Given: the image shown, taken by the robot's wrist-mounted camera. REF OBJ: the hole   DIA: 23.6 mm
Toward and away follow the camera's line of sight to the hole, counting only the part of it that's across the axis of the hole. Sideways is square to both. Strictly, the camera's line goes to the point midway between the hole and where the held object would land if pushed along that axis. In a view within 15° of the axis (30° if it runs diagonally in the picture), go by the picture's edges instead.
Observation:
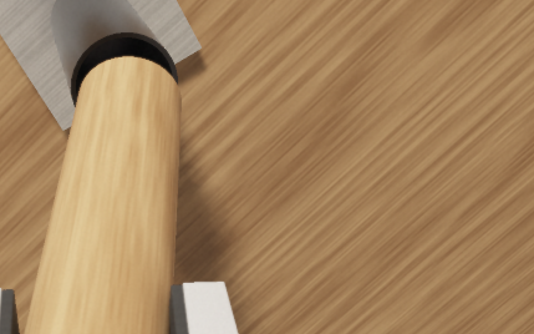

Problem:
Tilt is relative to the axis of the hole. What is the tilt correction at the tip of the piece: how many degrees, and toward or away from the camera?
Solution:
8° away from the camera

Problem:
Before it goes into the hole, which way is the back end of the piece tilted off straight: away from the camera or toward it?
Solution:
The back end is tilted 8° away from the camera.

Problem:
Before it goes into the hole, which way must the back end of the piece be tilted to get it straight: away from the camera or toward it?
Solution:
The back end must be tilted 8° toward the camera.

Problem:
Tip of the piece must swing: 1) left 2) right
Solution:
1

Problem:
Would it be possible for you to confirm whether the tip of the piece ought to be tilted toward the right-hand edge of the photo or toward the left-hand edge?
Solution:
It ought to be tilted toward the left-hand edge.

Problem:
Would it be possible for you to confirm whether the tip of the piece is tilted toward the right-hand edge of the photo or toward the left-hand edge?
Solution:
It is tilted toward the right-hand edge.

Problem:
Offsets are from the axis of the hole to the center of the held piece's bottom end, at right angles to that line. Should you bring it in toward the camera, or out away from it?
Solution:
Out away from it

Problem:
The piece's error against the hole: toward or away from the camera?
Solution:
Toward

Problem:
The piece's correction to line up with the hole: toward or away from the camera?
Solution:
Away
